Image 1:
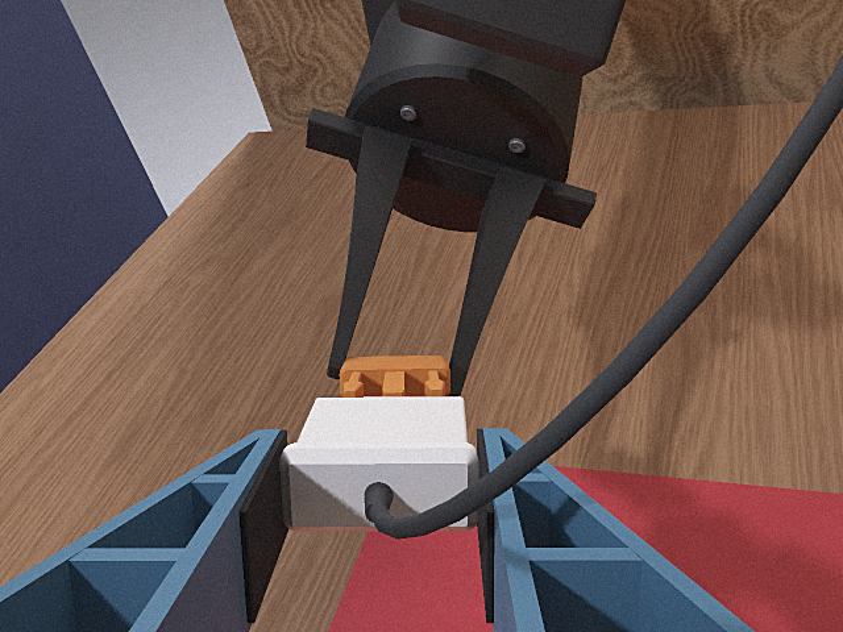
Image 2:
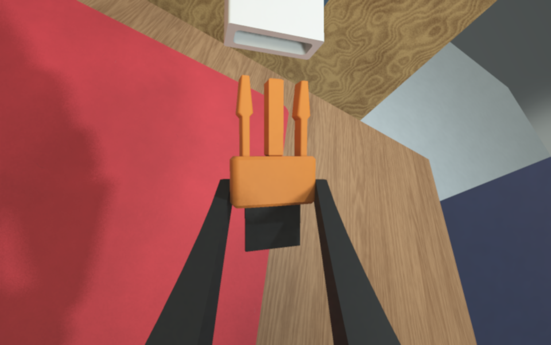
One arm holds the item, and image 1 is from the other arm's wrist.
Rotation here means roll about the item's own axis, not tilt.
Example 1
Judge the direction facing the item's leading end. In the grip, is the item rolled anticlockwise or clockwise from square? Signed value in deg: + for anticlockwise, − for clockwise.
17
